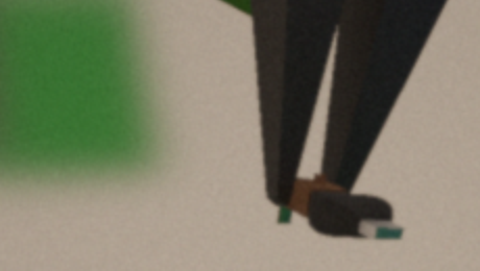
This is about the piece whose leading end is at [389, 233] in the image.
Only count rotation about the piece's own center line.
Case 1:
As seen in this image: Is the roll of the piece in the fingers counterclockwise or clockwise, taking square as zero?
Counterclockwise

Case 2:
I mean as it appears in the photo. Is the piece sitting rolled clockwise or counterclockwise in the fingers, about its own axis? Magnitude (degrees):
Counterclockwise, 13.0°

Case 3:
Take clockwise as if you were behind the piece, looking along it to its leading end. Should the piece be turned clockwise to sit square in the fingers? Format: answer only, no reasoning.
No
